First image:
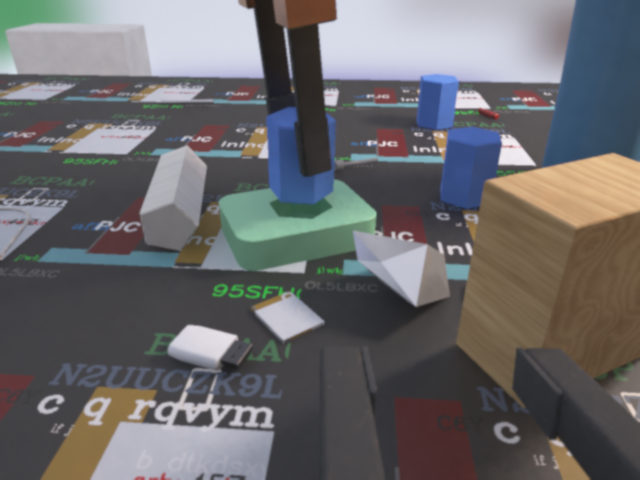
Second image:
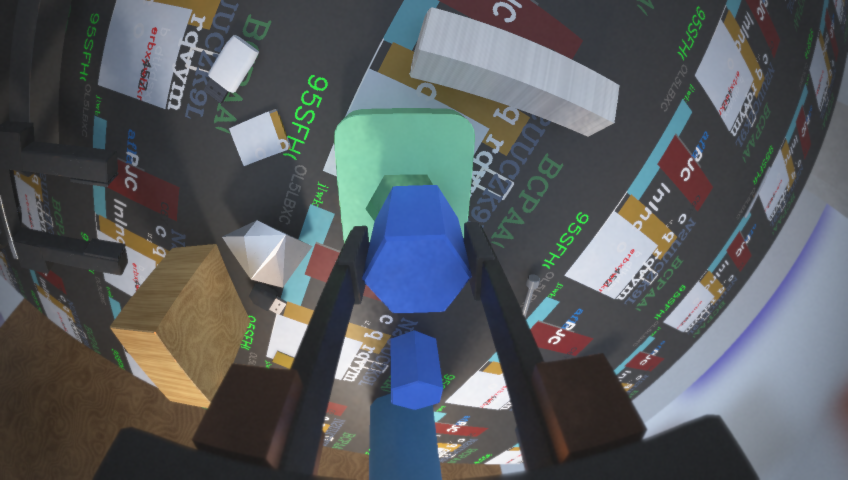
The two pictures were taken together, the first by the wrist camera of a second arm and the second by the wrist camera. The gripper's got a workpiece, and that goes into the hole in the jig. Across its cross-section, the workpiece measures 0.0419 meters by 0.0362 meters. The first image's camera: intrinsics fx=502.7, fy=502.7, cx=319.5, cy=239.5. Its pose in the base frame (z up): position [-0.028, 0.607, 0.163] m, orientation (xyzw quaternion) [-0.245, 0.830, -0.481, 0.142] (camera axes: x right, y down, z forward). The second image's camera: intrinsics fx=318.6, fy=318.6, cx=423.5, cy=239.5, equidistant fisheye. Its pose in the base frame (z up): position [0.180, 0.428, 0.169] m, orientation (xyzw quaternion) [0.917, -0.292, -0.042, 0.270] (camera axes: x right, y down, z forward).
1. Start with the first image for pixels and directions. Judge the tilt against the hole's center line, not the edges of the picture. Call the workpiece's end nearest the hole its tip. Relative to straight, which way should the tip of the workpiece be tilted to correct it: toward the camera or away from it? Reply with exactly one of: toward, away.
toward
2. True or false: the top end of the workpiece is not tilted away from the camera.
True
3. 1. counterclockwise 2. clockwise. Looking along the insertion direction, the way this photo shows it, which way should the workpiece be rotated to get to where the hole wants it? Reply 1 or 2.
2
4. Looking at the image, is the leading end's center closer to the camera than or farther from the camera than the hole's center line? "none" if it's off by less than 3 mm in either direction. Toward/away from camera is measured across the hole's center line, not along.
Farther
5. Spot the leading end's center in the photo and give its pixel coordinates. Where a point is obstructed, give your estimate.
(301, 191)
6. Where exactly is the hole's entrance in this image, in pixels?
(300, 205)
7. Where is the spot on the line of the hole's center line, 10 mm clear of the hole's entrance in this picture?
(300, 190)
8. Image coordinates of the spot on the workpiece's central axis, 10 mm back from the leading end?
(301, 177)
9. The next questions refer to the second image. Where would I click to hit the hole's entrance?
(405, 207)
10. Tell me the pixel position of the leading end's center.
(416, 218)
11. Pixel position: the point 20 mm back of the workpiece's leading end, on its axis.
(416, 238)
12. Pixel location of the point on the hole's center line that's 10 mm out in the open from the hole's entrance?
(406, 216)
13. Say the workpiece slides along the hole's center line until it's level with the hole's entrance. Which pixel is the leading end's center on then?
(415, 211)
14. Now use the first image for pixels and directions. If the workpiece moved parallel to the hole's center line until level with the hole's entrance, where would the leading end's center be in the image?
(301, 201)
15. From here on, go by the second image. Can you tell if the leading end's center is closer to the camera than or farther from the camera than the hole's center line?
Farther
